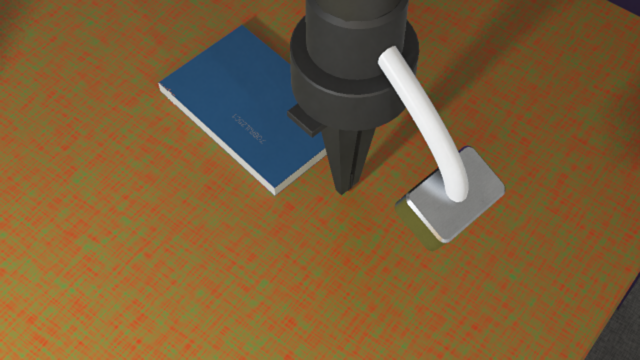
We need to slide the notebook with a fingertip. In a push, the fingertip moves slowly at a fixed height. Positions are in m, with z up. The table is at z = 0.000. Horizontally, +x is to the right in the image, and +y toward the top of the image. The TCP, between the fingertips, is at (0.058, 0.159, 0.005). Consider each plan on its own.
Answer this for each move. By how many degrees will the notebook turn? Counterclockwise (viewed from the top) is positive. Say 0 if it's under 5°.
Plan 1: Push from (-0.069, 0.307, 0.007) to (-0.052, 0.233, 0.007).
17
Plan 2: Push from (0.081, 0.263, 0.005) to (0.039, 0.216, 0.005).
-16
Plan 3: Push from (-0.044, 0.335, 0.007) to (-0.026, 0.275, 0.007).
0
